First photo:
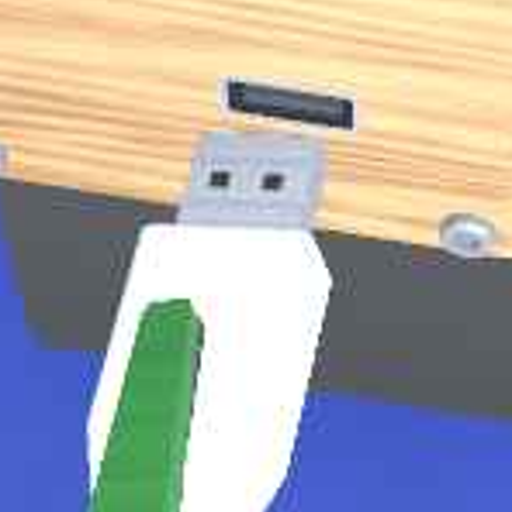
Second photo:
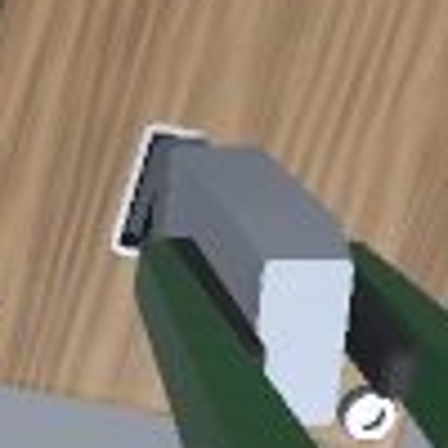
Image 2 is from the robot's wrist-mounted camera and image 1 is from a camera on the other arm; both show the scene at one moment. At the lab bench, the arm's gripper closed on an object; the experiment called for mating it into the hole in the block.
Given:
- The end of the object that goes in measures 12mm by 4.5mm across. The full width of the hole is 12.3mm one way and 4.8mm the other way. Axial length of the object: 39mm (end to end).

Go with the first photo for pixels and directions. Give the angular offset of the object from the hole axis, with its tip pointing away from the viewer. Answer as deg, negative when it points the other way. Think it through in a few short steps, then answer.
Tip at [265, 145]
30 mm back along its center line: [195, 417]
If it were straight, that would be at [195, 410]
The difference has a component of 6.3 px away from the viewer
At about 5.23 px/mm, that's 6.3 / 5.23 = 1.2 mm
Its rear end leans asin(1.2 / 30) = 2° that way, so its tip points toward the viewer
Final answer: -2

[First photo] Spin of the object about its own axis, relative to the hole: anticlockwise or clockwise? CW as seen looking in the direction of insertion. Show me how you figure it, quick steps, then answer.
Across its tip, its midline runs from [206, 143] to [324, 148]
Matched to the hole, that would run from [203, 135] to [326, 155]
So it's rolled about 12° anticlockwise
Final answer: anticlockwise

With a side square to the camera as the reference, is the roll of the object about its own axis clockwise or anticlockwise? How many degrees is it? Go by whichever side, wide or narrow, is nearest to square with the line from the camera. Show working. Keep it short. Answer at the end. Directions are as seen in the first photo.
Across its tip, its midline runs from [206, 143] to [324, 148]
Square to the camera, that would run from [203, 129] to [325, 162]
So it's rolled about 23° anticlockwise
Final answer: 23° anticlockwise

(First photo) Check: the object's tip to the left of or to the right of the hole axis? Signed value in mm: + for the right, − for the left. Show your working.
Tip at [265, 145], hole at [289, 105]
Gap along the axis ≈ 5.3 mm
Pushed straight in, it lands at [276, 102]
Its miss has a component of 13.5 px to the left
Scale that way ≈ 10.4 px/mm
Offset = 13.5 / 10.4 = 1.3 mm
Final answer: -1.3

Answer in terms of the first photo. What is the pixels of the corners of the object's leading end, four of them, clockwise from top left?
[199, 129], [319, 133], [330, 161], [212, 157]

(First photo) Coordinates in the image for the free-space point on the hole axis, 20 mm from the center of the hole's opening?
[245, 274]

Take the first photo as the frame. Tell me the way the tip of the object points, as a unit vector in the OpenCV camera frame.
[0.18, -0.90, 0.40]

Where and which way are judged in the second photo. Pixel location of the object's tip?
[176, 196]

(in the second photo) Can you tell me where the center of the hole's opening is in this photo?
[157, 193]

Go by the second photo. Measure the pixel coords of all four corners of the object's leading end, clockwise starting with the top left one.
[158, 136], [205, 136], [194, 255], [148, 255]

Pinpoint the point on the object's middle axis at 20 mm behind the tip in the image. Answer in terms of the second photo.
[231, 262]

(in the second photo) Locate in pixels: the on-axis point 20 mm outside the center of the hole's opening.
[217, 258]

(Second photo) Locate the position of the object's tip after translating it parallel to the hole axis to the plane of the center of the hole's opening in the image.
[162, 181]
